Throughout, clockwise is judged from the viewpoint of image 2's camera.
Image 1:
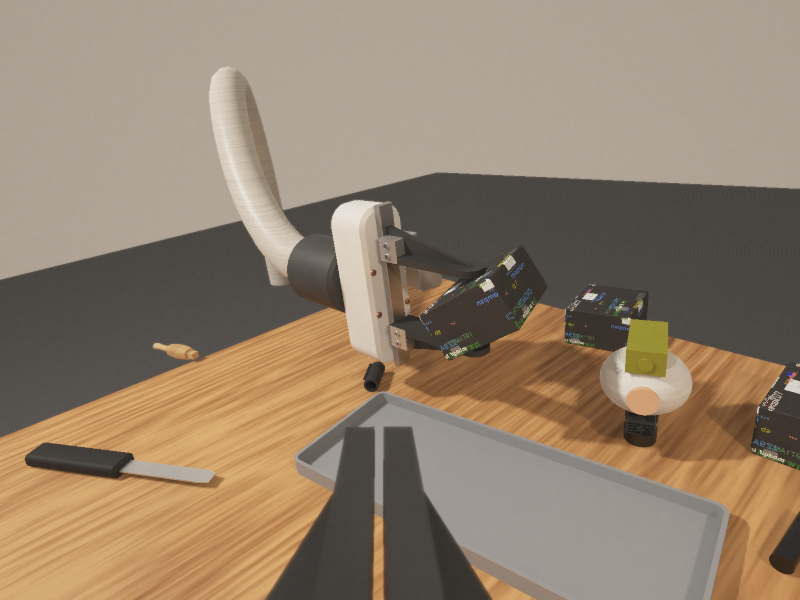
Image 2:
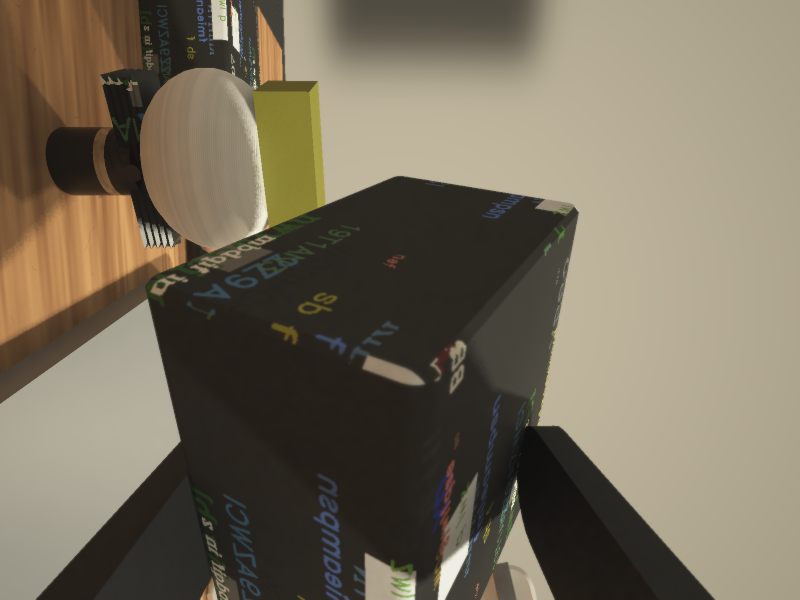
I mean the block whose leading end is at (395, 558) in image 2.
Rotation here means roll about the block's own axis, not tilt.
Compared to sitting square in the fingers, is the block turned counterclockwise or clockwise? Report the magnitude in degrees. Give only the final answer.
Clockwise, 31°
